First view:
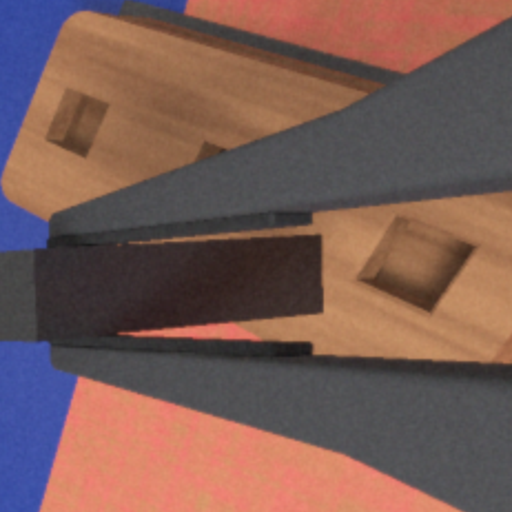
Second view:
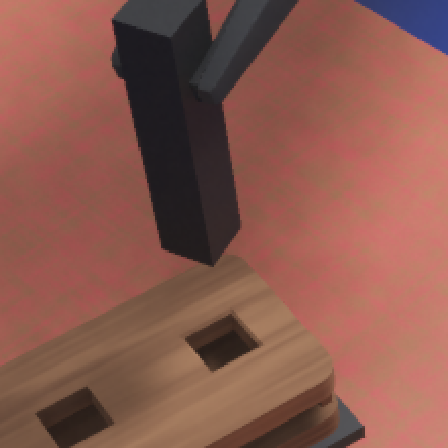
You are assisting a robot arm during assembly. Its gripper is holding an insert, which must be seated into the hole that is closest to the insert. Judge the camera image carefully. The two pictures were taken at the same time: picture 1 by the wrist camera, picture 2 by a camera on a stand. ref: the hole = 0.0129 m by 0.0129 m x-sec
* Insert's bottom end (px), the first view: (279, 275)
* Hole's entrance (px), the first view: (410, 263)
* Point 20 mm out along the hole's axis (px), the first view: (340, 266)
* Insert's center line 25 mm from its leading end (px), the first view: (174, 283)
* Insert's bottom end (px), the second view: (201, 238)
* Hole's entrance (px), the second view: (221, 340)
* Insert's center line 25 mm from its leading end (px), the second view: (185, 152)
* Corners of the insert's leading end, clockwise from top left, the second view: (191, 210), (241, 227), (213, 266), (161, 249)
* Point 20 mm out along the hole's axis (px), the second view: (209, 281)
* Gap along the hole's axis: 34.8 mm
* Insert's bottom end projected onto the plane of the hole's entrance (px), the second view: (223, 344)
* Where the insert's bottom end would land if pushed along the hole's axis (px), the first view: (404, 269)

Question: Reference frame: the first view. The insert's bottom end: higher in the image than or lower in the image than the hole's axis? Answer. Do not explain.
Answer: Lower

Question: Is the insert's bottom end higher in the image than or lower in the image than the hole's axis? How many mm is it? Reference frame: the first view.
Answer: Lower, 1.0 mm

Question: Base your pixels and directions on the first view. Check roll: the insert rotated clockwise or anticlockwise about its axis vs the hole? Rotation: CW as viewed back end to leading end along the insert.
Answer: Anticlockwise

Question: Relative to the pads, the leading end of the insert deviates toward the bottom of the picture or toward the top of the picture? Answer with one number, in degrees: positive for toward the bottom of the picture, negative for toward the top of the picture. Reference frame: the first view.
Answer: -2

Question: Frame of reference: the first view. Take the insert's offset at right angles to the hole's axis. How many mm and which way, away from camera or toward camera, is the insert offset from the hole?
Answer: 0.8 mm away from the camera.

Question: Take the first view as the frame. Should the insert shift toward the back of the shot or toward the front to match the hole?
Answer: Toward the front
